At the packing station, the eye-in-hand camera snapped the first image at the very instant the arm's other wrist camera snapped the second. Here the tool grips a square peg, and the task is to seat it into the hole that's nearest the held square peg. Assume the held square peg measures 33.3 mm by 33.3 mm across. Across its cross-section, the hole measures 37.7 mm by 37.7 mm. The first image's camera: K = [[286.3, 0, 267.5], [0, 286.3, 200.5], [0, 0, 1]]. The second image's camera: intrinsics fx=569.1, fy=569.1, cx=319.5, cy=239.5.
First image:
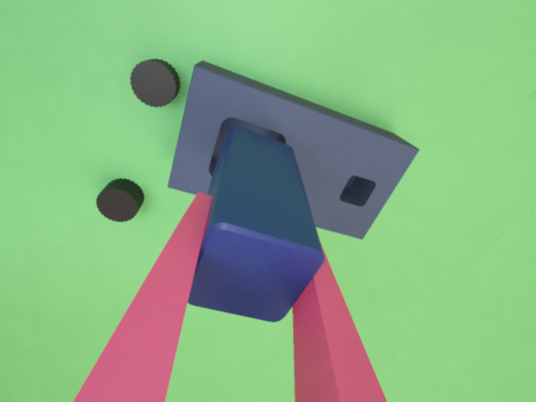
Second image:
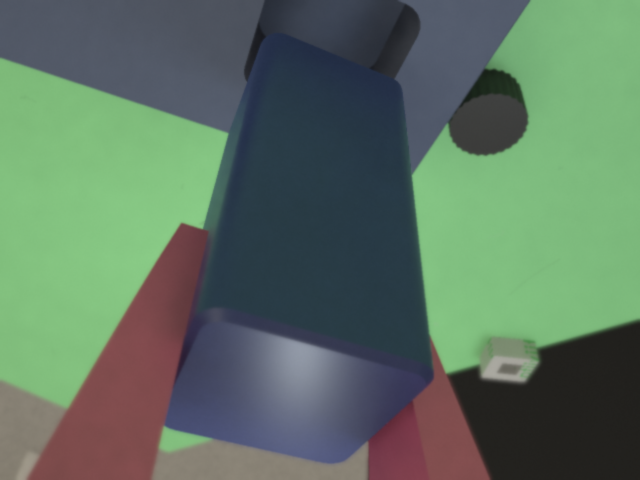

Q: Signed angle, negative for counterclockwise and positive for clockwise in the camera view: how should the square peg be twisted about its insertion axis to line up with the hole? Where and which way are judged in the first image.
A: -2°
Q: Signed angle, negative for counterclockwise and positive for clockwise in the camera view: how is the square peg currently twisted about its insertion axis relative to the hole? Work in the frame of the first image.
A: 2°
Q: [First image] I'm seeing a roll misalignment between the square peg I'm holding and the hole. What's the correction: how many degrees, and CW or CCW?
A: 2° CCW
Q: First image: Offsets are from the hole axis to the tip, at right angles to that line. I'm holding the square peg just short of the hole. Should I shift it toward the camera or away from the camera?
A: I should shift it away from the camera.
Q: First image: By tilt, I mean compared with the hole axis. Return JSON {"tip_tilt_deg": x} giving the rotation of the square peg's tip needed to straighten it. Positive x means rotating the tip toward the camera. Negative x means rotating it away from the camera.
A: {"tip_tilt_deg": -4}
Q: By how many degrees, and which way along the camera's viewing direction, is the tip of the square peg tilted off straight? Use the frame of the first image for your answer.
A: 4° toward the camera
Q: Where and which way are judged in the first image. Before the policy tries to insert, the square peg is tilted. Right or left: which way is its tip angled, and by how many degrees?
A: Right, 2 degrees
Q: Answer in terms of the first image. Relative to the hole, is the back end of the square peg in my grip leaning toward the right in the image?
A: No
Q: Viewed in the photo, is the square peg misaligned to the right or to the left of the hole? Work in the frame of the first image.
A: Right
